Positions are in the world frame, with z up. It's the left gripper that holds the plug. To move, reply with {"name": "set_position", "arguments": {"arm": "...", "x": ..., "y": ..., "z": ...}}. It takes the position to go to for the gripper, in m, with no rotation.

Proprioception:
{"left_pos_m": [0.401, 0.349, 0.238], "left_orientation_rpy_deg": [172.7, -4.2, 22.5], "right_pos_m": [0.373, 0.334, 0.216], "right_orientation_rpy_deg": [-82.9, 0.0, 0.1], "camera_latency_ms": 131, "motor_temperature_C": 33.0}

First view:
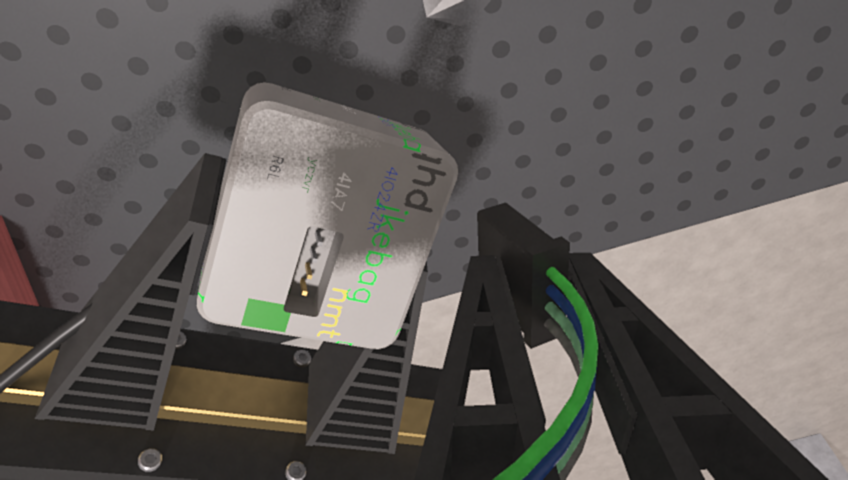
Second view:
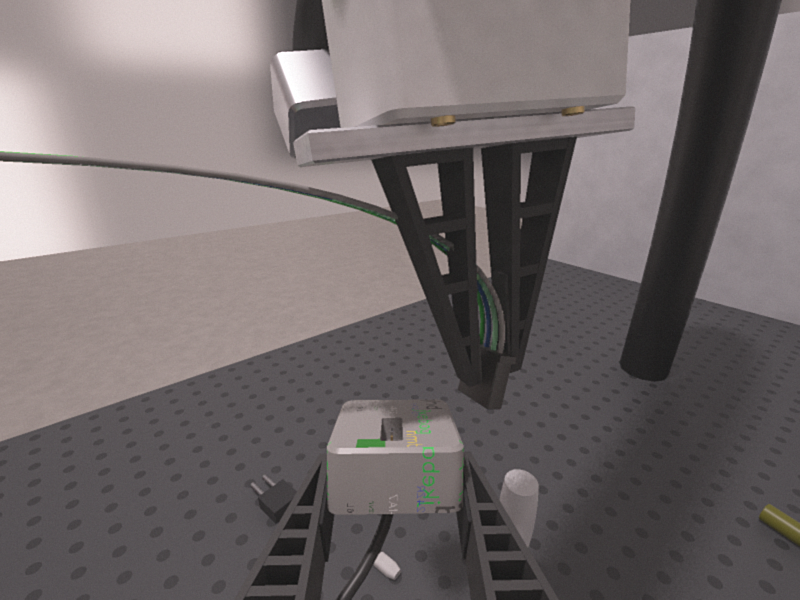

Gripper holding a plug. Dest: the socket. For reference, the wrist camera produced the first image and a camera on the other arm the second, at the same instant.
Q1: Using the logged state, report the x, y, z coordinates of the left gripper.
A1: [0.401, 0.349, 0.238]
